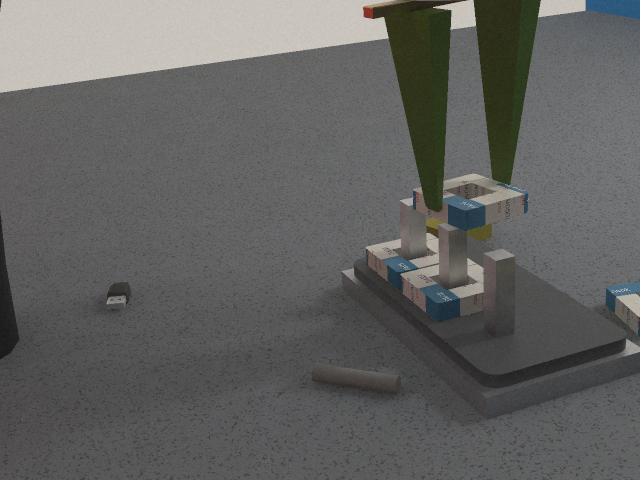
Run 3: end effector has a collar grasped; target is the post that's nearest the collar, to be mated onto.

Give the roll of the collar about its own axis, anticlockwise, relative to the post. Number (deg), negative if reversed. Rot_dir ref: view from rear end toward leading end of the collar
10
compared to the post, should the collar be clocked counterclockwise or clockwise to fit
clockwise
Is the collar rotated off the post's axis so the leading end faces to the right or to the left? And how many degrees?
1° left
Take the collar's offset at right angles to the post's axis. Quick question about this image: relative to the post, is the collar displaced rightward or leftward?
It's displaced rightward.
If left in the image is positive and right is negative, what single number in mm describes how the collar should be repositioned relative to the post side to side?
+10.5 mm
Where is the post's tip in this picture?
(452, 225)
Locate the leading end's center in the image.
(469, 210)
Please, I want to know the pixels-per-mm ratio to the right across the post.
1.6
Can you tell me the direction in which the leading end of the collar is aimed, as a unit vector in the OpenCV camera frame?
[0.04, 0.93, 0.36]
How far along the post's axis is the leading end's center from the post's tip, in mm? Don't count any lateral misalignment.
9.5 mm
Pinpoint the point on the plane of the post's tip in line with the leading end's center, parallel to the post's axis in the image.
(469, 225)
